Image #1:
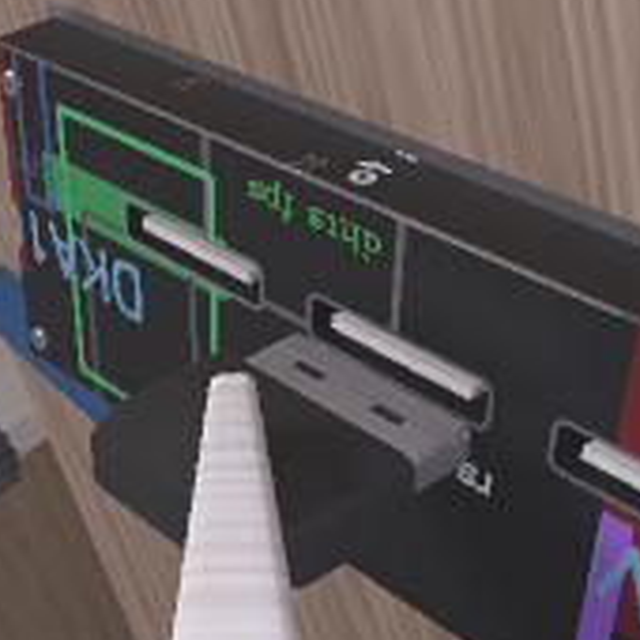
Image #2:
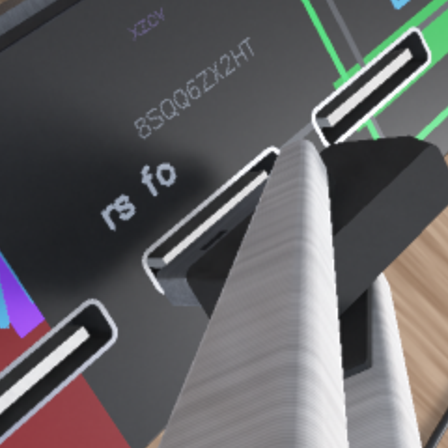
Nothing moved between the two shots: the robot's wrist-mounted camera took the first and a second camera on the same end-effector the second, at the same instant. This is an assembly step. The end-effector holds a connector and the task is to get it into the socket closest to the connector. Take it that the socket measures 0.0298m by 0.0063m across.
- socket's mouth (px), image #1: x=394, y=358
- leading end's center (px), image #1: x=376, y=395
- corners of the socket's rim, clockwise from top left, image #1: x=311, y=294, x=490, y=386, x=484, y=428, x=310, y=334
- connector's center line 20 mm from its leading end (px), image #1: x=256, y=462
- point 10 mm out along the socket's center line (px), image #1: x=337, y=390
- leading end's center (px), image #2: x=231, y=231
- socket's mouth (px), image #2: x=221, y=217
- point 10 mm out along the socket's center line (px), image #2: x=260, y=216
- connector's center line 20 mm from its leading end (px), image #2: x=318, y=229
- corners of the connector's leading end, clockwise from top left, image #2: x=152, y=275, x=285, y=160, x=302, y=191, x=172, y=308
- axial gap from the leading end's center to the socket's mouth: 7.2 mm
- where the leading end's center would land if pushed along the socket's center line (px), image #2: x=203, y=231
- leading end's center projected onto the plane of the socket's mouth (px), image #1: x=417, y=371

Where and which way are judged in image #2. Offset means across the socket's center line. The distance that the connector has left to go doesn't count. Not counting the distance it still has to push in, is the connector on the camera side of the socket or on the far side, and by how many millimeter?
On the camera side, 3.3 mm.

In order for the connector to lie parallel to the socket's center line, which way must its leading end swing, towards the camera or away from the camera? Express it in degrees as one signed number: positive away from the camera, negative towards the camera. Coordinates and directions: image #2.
0.0

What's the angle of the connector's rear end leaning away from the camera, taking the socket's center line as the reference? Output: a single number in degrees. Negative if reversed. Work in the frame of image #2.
0.0

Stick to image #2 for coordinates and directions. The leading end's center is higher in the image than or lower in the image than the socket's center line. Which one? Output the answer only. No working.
lower

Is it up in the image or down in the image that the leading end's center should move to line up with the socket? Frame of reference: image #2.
up
